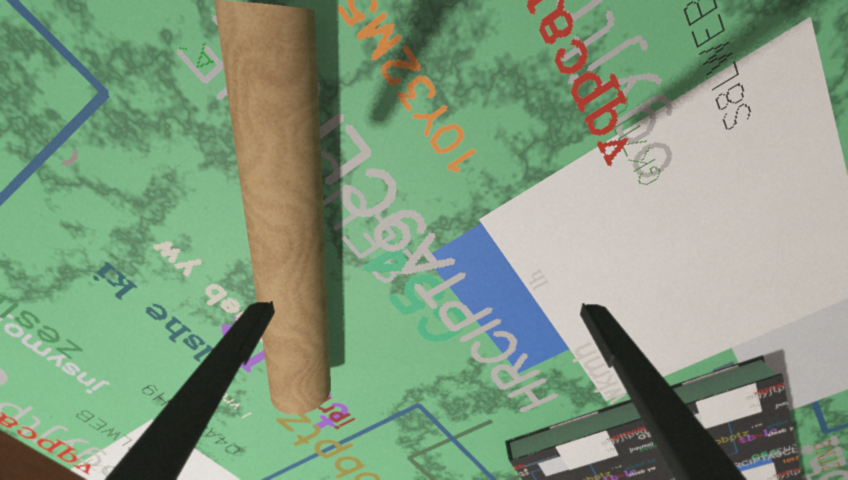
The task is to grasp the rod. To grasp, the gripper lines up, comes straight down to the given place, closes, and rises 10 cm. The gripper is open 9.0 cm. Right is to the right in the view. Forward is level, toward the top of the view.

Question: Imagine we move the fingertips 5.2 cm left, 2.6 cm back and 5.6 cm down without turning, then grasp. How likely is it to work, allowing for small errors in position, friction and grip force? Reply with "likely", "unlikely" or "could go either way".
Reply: could go either way

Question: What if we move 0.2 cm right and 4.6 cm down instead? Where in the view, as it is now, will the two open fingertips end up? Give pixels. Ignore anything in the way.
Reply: [318, 237] and [545, 238]

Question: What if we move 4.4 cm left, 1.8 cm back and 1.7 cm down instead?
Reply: [175, 317] and [428, 319]

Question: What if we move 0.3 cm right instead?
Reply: [283, 306] and [590, 308]

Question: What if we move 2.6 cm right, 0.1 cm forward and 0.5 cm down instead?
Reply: [364, 293] and [661, 294]

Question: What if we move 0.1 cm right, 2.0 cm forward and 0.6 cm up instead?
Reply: [257, 258] and [607, 259]

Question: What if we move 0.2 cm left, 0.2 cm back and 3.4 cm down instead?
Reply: [300, 255] and [543, 257]
